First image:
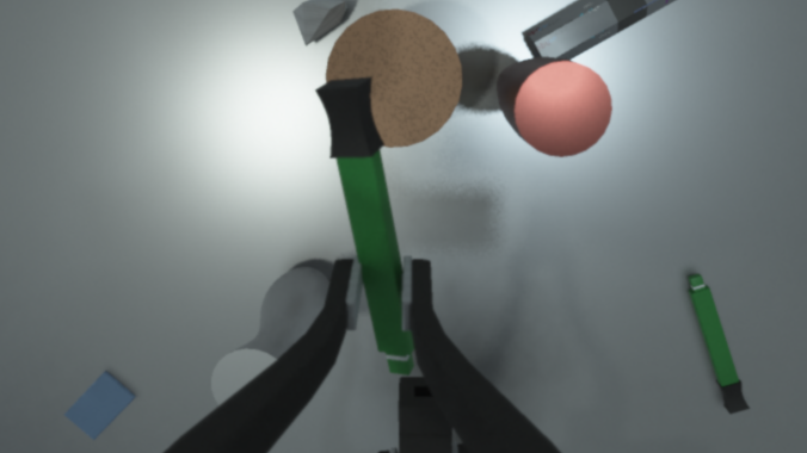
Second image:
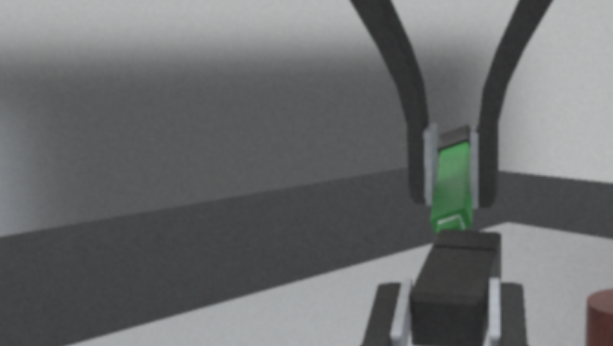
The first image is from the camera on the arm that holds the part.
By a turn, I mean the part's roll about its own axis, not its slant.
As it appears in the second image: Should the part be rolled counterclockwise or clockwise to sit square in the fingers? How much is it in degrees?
clockwise, 20°
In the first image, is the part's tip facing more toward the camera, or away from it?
away
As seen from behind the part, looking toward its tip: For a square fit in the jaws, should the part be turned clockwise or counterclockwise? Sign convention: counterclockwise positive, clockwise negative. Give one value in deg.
20
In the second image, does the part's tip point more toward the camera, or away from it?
toward
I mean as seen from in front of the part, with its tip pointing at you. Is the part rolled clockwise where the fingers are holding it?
no
